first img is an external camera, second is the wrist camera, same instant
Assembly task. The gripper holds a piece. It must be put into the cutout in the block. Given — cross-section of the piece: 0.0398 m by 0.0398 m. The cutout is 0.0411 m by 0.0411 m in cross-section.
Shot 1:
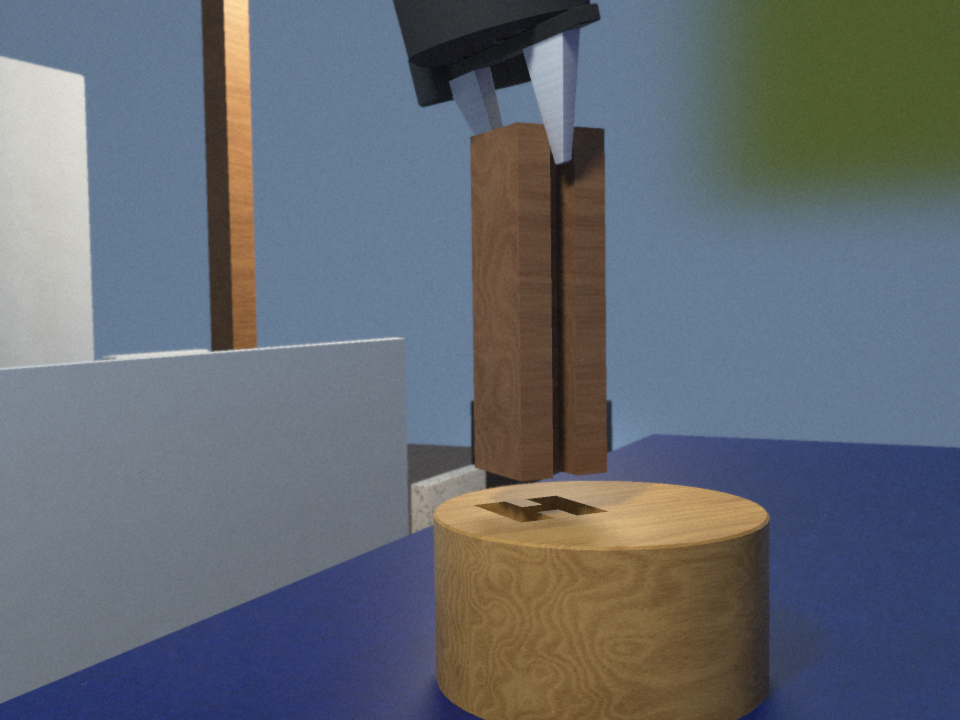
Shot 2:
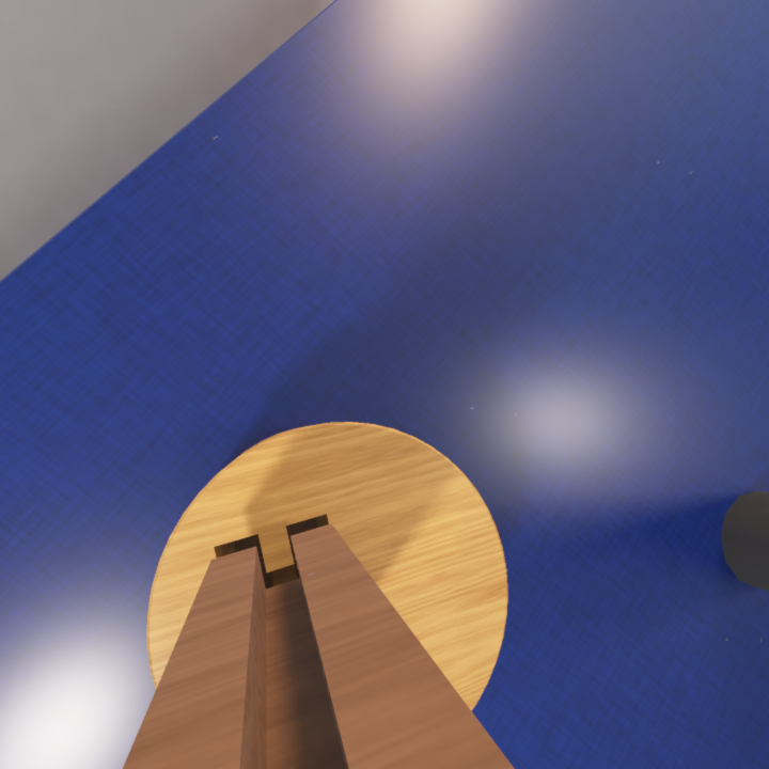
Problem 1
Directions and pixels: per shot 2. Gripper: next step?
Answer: It's lined up and straight, so push it straight in.
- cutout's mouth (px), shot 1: (539, 508)
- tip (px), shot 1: (539, 470)
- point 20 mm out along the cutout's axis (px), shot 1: (539, 460)
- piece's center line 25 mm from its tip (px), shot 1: (539, 410)
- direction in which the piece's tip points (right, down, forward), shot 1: [0.01, 1.00, 0.06]
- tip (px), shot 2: (286, 600)
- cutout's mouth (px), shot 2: (284, 585)
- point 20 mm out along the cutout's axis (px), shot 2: (286, 605)
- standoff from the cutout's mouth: 16 mm
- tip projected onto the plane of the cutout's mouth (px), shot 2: (284, 585)
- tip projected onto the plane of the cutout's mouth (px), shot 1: (540, 508)

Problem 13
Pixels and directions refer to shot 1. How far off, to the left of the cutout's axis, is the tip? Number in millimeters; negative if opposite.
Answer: 0
